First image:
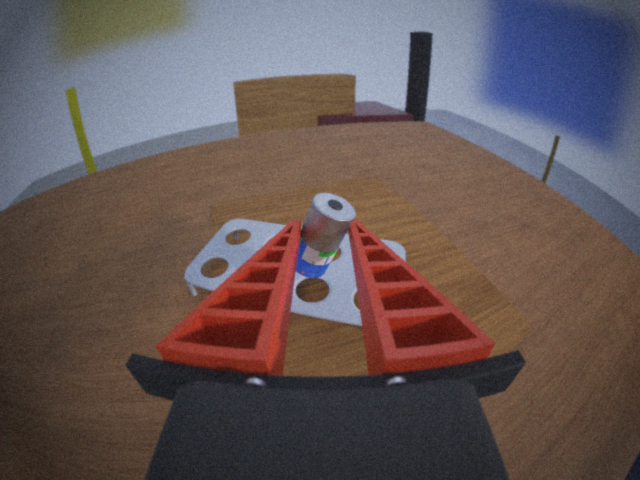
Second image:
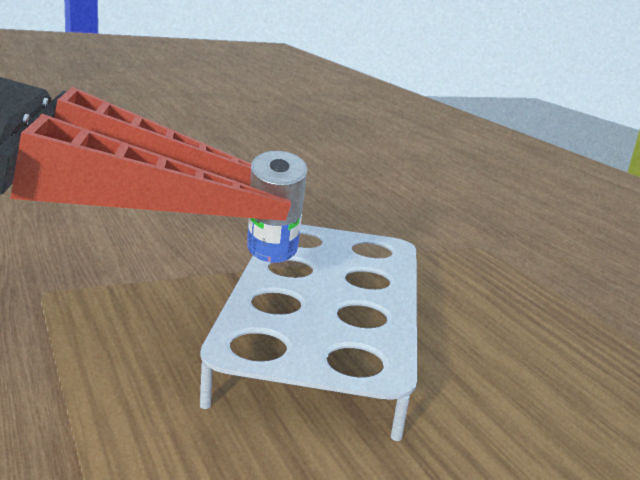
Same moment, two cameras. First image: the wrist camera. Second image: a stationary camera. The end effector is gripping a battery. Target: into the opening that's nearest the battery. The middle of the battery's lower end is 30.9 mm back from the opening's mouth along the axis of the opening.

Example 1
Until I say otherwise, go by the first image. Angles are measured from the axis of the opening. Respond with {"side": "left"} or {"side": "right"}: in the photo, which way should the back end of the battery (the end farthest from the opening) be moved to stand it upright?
{"side": "left"}

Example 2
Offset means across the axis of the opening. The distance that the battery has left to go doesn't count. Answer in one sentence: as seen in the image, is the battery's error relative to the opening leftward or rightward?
Its error is leftward.

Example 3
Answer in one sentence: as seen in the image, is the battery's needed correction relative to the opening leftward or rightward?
Its needed correction is rightward.

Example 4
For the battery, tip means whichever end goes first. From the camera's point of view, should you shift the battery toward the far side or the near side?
The far side

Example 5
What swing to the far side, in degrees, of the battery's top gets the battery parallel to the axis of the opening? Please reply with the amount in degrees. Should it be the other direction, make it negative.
4

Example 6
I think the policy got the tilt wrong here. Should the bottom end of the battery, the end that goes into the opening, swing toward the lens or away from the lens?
toward
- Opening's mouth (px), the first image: (312, 288)
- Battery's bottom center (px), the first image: (308, 263)
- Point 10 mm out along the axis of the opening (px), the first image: (311, 279)
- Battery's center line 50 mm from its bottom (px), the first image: (335, 205)
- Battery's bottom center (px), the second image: (272, 245)
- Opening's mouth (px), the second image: (276, 300)
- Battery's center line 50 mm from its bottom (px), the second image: (279, 166)
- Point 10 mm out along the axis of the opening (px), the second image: (278, 283)
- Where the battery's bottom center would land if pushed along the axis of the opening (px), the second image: (268, 299)
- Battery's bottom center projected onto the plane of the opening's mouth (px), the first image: (310, 292)
